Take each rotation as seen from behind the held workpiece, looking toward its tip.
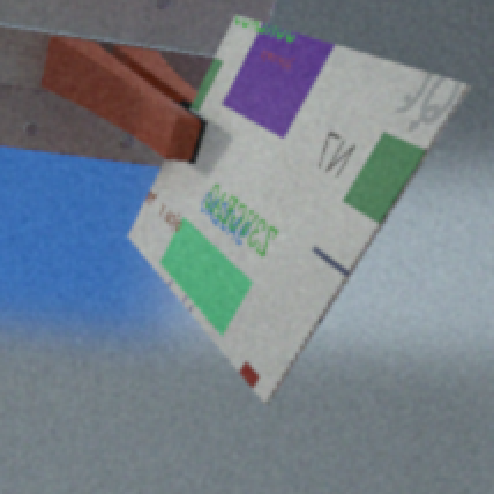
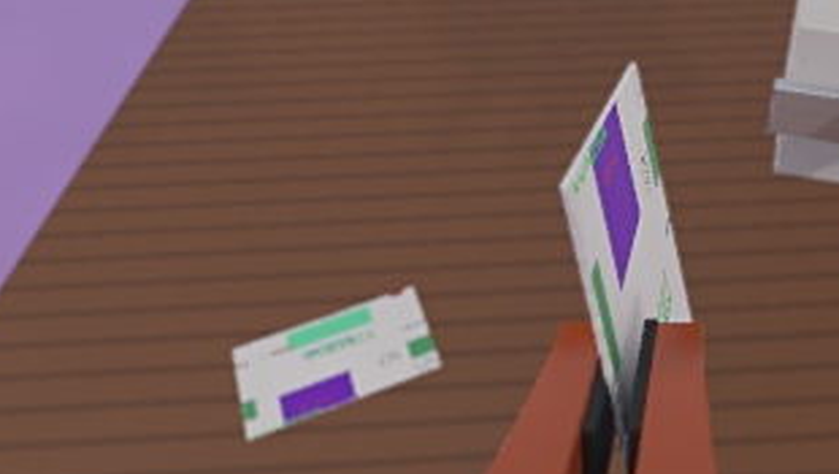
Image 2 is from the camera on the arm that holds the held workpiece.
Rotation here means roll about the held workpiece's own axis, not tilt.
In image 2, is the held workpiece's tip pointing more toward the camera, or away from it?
away

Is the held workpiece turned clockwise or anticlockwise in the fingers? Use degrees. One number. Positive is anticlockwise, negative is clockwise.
11

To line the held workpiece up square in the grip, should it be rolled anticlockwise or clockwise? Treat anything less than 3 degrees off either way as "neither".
clockwise
